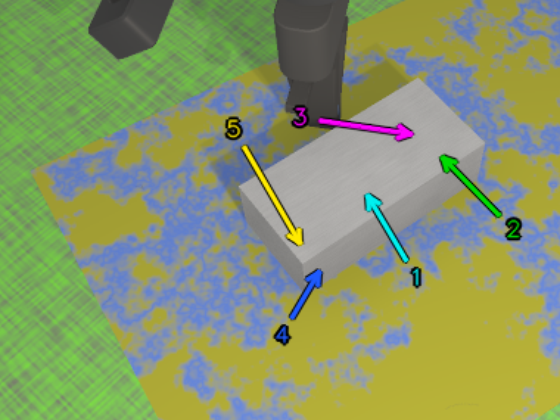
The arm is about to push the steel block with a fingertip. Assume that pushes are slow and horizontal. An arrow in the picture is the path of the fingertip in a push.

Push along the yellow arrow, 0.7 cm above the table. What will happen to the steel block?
It slides, and turns counterclockwise by about 35° (seen from above).
